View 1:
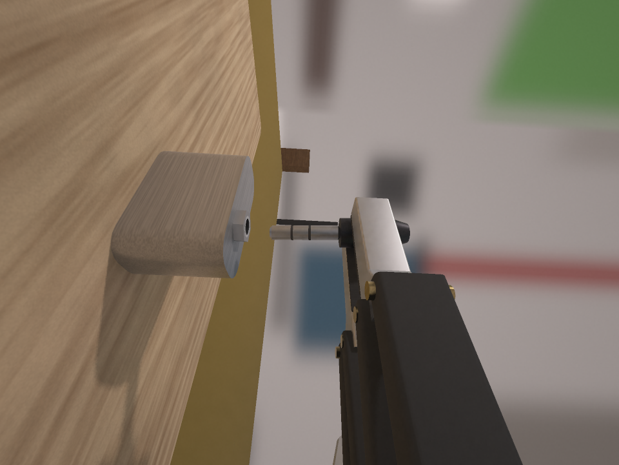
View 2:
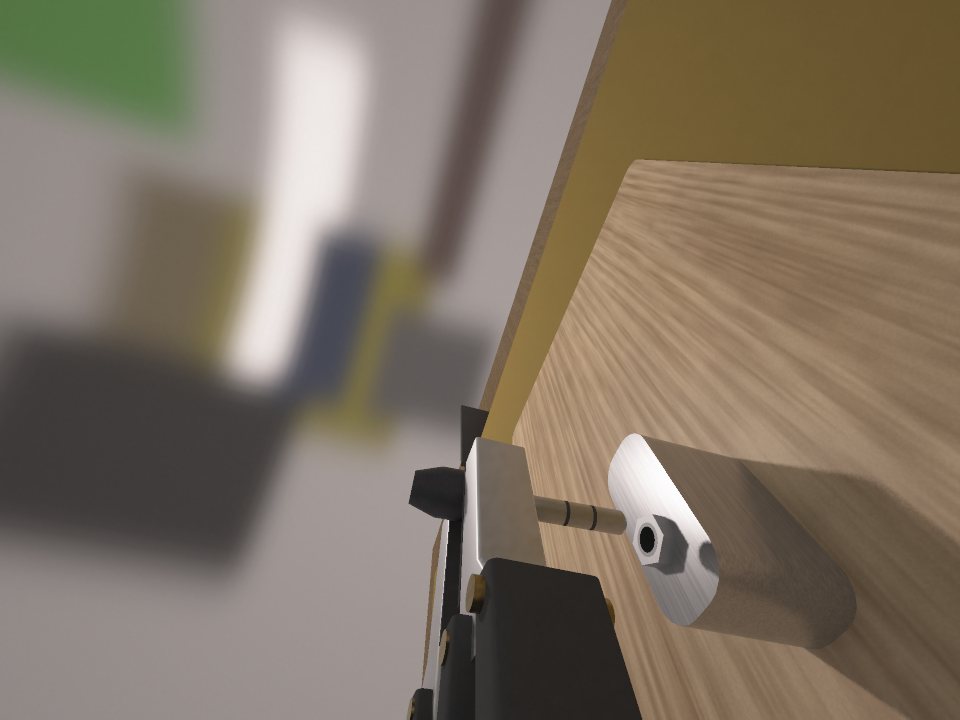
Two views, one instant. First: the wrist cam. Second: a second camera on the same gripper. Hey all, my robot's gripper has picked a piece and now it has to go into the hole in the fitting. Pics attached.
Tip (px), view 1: [270, 232]
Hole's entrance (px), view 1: [247, 226]
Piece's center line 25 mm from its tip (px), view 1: [328, 232]
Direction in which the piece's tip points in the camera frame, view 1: [-1.00, 0.00, 0.02]
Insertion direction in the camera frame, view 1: [-1.00, -0.05, -0.03]
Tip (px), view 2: [622, 523]
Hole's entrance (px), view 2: [647, 539]
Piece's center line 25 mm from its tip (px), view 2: [535, 508]
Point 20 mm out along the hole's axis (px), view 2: [582, 525]
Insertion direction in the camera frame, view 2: [0.96, 0.25, 0.14]
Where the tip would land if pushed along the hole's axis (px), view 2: [653, 529]
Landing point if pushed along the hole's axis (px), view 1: [248, 231]
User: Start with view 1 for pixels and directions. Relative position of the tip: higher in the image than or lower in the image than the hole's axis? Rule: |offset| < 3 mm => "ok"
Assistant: ok
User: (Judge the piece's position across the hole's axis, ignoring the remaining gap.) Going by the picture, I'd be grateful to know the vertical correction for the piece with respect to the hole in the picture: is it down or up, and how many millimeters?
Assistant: Up, 2.0 mm
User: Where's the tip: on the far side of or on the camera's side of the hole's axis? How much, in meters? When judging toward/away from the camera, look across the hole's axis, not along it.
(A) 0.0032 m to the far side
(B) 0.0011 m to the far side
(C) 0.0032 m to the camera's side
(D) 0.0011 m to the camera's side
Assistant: A
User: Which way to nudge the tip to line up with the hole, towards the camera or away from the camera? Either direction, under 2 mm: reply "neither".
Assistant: Towards
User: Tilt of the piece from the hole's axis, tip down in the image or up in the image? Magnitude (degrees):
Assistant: 3° down
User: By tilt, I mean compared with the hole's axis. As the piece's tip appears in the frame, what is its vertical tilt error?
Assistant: Tip tilted down
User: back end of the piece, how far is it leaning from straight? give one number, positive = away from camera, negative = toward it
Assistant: -2°
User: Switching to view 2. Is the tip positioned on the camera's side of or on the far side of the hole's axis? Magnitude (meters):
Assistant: 0.0024 m to the camera's side
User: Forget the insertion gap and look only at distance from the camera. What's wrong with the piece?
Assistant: Too close to the camera.
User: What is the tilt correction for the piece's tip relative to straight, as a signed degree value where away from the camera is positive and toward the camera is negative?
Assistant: +3°
